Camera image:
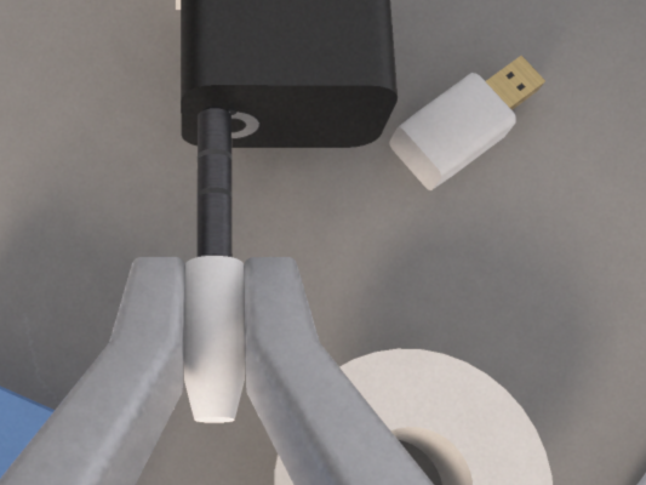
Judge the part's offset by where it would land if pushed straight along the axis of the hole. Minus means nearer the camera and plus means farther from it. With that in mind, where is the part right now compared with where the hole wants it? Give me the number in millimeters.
-9 mm

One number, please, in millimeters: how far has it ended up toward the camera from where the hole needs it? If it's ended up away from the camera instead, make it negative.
+9 mm

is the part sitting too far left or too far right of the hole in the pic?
too far left

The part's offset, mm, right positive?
-3 mm
